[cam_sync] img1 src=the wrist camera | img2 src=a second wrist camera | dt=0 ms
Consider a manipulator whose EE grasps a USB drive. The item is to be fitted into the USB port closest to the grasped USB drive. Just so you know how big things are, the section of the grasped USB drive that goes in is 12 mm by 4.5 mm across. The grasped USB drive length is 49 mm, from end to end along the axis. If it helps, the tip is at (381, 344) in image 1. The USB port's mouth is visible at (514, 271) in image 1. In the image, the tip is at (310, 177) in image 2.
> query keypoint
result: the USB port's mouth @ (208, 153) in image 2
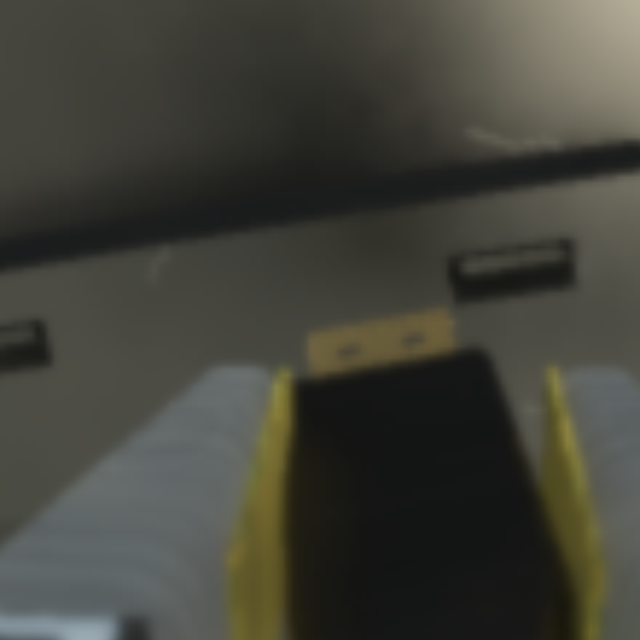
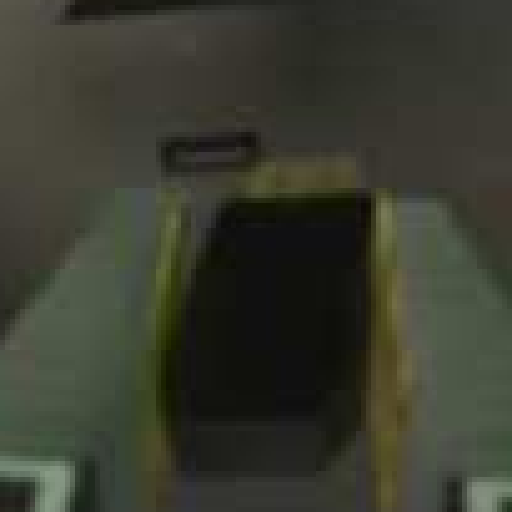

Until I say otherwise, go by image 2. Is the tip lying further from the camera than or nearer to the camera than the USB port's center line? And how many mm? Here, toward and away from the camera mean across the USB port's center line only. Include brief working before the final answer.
Image 2: tip at (310, 177), USB port at (208, 153)
Image 1: tip at (381, 344), USB port at (514, 271)
Let g be the gap along the axis, d the offset away from image 2's camera, and s the offset to the right in image 2
s ≈ 12.1 mm
In image 2 it looks 0.2 mm out along the axis: 0.44 g + 0.89 d - 0.09 s = 0.2
In image 1 it looks 2.7 mm out along the axis: 0.31 g - 0.88 d - 0.37 s = 2.7
Solving: g = 11.3 mm, d = -4.2 mm
Answer: Nearer, 4.2 mm
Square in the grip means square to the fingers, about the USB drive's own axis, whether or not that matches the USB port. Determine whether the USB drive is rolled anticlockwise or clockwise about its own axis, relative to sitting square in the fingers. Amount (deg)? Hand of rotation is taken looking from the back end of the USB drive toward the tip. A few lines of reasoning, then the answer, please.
Across its tip, its midline runs from (257, 181) to (363, 173)
Square in the fingers, that would run from (257, 173) to (363, 181)
So it's rolled about 9° anticlockwise
Answer: Anticlockwise, 9°
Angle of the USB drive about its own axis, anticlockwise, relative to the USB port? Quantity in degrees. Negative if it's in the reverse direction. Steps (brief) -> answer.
Across its tip, its midline runs from (257, 181) to (363, 173)
Matched to the USB port, that would run from (257, 180) to (363, 174)
So it's rolled about 1° anticlockwise
Answer: +1
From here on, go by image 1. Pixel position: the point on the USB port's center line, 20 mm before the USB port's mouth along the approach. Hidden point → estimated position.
(536, 345)
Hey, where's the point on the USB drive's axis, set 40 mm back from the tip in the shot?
(428, 604)
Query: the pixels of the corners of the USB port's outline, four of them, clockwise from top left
(445, 256), (576, 237), (582, 286), (453, 305)
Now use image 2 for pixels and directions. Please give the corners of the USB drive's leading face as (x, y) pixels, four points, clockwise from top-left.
(254, 162), (361, 155), (365, 192), (260, 199)
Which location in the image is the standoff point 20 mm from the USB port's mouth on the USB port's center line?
(191, 234)
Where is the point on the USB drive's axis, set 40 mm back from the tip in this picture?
(264, 379)
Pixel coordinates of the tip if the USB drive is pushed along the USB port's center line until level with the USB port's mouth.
(311, 135)
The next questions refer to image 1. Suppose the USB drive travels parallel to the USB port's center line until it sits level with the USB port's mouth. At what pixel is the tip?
(382, 302)
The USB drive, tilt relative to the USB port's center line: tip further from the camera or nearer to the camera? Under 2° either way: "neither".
Nearer
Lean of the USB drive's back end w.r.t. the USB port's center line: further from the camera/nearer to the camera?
Further
